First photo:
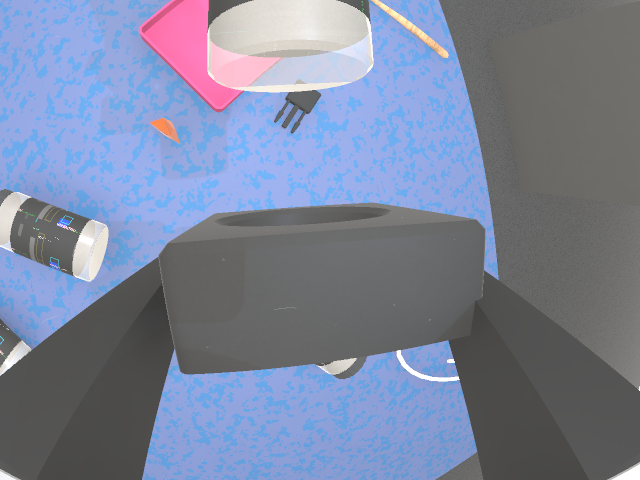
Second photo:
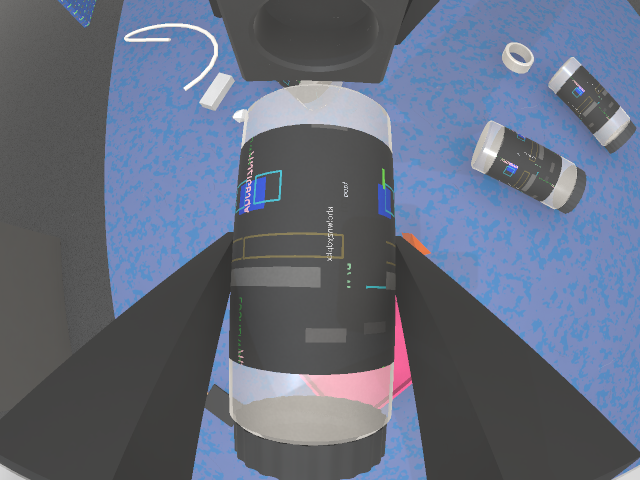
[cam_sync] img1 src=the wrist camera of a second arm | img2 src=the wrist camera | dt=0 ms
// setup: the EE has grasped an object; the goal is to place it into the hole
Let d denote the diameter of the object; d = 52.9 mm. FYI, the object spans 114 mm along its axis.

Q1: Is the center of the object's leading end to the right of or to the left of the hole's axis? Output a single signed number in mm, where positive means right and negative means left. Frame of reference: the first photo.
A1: -1.5
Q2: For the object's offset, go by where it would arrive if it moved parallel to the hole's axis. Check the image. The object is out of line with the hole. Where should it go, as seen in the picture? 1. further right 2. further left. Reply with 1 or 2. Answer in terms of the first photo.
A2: 1
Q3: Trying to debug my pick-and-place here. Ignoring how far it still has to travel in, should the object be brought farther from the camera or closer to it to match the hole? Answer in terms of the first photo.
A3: Farther
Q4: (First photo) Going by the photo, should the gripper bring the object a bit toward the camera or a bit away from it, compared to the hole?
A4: A bit away from the camera, 2.9 mm.
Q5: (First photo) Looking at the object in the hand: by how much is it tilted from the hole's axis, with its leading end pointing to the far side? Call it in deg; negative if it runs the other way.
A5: 2
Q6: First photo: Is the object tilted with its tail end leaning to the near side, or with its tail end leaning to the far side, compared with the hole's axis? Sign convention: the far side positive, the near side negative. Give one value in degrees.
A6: -2
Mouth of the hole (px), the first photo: (302, 214)
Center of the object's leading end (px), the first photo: (290, 75)
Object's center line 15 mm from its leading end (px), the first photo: (289, 33)
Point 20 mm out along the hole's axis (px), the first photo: (299, 152)
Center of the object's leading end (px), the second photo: (317, 122)
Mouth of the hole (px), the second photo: (315, 34)
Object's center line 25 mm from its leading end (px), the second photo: (315, 186)
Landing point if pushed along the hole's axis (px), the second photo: (320, 30)
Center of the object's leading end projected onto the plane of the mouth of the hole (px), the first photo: (298, 215)
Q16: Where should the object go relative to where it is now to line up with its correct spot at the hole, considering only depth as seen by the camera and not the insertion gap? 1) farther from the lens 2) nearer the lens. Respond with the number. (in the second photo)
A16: 1
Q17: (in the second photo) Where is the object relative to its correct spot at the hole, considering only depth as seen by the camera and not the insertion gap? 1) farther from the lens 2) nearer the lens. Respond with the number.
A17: 2
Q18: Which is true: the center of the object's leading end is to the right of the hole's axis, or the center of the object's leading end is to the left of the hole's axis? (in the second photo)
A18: Right
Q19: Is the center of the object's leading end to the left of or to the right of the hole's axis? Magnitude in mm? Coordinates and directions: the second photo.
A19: 1.8 mm right
